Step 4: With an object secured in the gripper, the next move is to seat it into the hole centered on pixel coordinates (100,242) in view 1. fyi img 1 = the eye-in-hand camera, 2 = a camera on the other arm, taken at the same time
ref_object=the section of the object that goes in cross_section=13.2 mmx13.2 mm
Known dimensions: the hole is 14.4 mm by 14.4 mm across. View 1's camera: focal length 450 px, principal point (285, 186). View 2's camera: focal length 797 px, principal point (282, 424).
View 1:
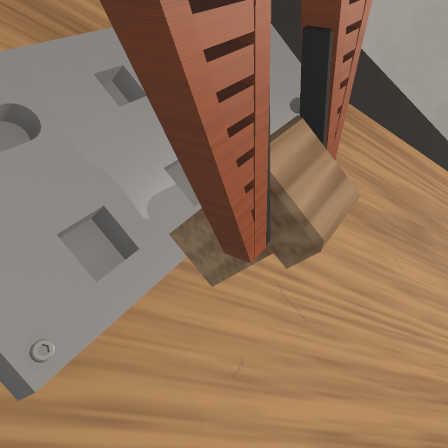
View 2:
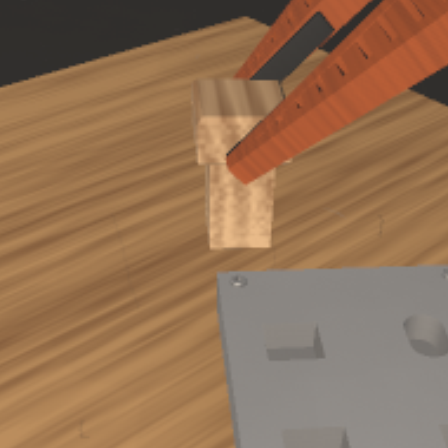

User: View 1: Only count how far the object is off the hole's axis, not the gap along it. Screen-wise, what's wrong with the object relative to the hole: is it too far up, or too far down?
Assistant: It's too far down on the screen.
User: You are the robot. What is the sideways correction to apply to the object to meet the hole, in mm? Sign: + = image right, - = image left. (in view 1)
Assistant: -11.9 mm
